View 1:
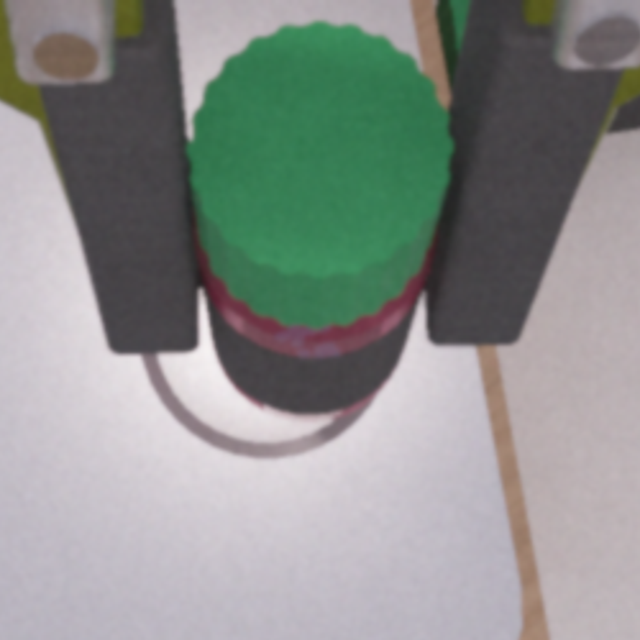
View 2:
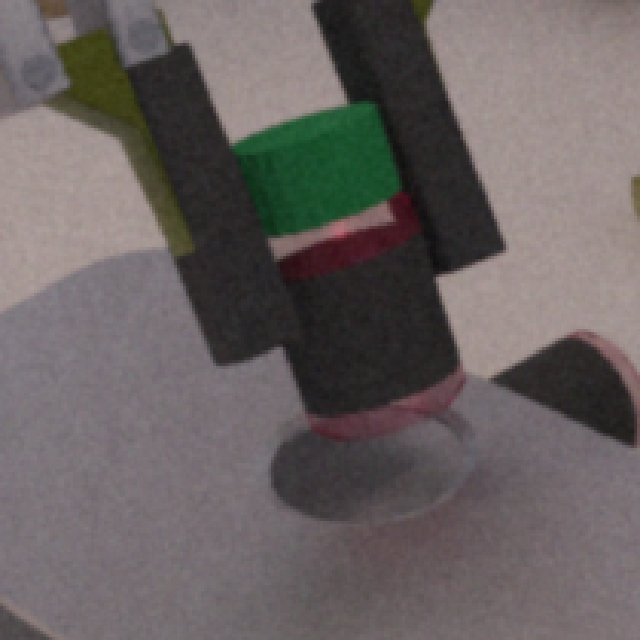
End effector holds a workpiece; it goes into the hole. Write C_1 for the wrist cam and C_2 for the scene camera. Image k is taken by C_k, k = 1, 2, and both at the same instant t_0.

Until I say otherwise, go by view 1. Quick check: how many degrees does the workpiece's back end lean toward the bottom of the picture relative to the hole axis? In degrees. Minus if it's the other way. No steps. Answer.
-22
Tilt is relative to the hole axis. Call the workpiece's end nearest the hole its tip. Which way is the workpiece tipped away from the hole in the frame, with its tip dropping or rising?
dropping
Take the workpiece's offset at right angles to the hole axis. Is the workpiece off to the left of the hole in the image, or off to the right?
It's off to the right.
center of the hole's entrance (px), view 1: x=267, y=327
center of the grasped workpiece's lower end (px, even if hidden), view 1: x=308, y=330
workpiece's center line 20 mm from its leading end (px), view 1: x=312, y=261
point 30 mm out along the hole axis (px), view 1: x=268, y=336
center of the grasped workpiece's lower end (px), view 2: x=392, y=413
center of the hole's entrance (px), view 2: x=367, y=456
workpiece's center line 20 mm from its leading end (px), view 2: x=349, y=283
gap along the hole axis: 5.5 mm
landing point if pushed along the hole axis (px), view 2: x=396, y=444
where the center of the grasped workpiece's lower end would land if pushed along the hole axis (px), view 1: x=306, y=328
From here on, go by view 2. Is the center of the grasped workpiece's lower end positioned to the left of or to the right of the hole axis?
right
